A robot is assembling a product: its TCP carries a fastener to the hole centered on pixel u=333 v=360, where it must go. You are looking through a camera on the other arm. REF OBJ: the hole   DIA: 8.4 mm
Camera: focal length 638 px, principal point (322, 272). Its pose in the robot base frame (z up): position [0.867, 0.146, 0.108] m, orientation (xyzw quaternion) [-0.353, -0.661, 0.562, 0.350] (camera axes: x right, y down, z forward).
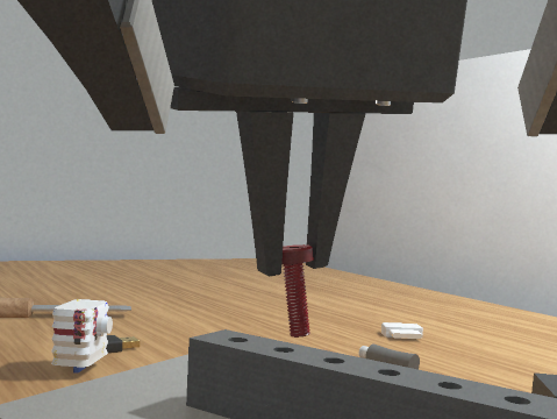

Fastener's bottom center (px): (300, 334)
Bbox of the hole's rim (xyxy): [323, 357, 344, 363]
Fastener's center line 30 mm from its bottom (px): (292, 255)
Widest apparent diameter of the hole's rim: 22 px
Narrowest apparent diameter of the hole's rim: 6 px
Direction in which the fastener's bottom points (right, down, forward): [0.09, 0.98, 0.15]
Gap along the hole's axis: 10 mm
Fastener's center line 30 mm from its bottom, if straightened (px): (305, 254)
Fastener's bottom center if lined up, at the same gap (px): (335, 334)
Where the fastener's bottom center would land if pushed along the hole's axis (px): (298, 361)
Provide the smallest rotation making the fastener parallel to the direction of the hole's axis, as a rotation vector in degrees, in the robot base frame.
[-7, -6, 0]
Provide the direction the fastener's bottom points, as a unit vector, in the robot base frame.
[-0.11, 0.12, -0.99]
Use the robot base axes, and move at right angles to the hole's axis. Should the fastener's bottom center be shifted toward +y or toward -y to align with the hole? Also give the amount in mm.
+y, 9 mm
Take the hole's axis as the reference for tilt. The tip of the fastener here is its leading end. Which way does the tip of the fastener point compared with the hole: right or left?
Right
